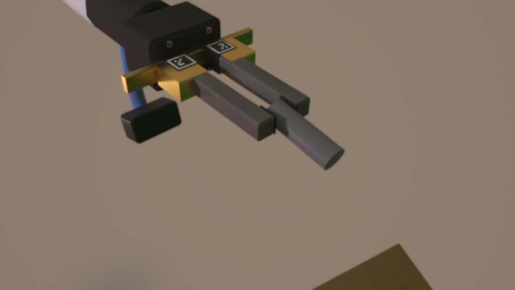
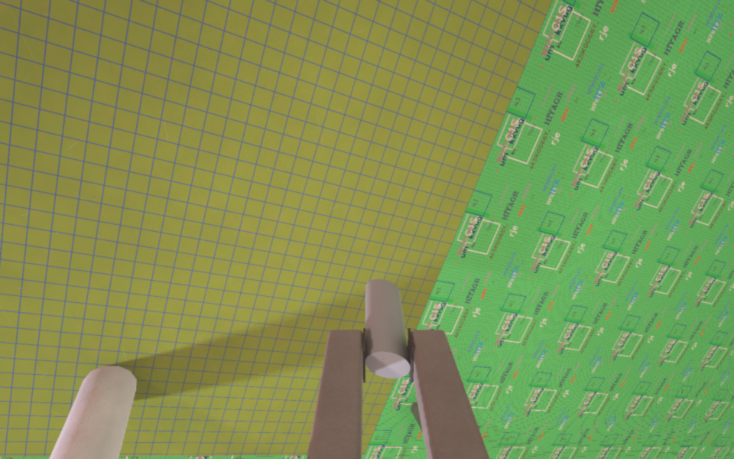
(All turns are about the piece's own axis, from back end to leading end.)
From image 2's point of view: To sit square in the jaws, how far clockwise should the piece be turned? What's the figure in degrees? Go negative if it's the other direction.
-20.3

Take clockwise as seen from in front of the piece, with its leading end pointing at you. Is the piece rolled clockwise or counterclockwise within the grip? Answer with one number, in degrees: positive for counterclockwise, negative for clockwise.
20.3

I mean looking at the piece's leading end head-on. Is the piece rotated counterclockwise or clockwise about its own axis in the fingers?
Counterclockwise

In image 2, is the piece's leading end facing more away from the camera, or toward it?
Away

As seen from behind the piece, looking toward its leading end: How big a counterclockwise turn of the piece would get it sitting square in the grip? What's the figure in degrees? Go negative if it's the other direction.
20.3
